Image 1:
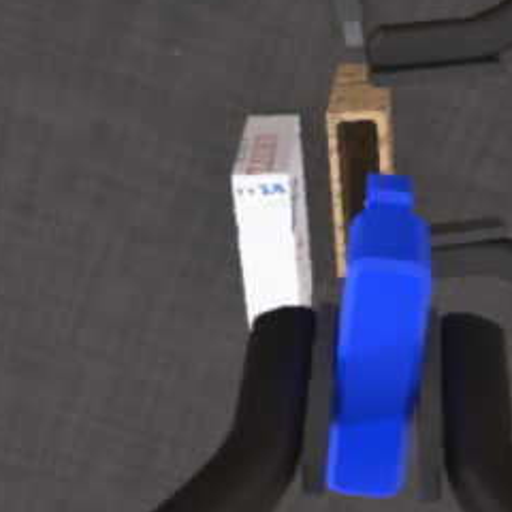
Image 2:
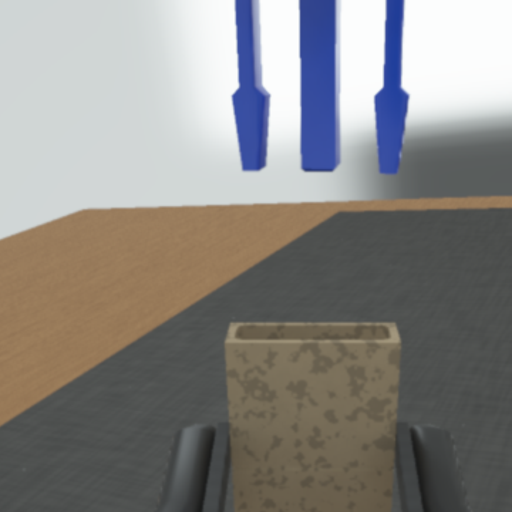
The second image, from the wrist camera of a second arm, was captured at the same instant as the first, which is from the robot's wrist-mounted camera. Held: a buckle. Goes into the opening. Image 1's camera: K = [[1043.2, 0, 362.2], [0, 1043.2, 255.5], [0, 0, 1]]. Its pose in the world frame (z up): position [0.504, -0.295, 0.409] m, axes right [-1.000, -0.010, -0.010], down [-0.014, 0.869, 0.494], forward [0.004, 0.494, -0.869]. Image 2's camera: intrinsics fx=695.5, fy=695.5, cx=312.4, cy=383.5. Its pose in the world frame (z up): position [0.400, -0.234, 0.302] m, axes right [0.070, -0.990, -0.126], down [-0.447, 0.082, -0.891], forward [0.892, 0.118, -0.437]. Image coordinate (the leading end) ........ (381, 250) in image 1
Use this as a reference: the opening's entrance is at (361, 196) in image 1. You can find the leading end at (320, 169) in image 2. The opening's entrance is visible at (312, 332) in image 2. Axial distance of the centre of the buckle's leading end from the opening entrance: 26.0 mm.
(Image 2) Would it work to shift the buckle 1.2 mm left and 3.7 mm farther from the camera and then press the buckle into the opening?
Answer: Not yet. Roll the buckle 9 deg counterclockwise, as seen from its tail end. Then make that move, and guide it straight in.

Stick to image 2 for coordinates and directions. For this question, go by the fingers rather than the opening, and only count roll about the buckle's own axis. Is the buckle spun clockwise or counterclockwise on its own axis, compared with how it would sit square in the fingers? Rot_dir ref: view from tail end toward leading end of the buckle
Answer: Clockwise
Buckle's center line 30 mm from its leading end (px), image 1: (377, 355)
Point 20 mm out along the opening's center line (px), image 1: (356, 243)
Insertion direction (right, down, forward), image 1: [0.03, -0.38, 0.92]
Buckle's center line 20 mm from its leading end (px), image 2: (320, 9)
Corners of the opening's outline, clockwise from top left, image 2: (237, 325), (388, 325), (392, 339), (233, 339)
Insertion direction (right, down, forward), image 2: [0.00, 0.90, 0.43]
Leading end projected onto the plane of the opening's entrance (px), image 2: (320, 340)
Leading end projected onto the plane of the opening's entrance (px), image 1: (384, 188)

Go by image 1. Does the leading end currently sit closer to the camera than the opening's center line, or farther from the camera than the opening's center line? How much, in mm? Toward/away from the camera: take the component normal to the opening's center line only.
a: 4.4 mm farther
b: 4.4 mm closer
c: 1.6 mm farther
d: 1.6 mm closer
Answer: d

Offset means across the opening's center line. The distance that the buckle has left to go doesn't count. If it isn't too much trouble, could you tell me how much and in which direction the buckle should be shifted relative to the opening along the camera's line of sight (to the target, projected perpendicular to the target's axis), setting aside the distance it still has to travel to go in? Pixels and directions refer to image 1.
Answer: 1.6 mm away from the camera

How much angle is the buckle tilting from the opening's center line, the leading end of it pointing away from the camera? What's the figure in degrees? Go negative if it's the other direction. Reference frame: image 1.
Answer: 0

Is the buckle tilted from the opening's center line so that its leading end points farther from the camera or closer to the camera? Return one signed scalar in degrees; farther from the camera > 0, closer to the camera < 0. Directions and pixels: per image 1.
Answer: 0
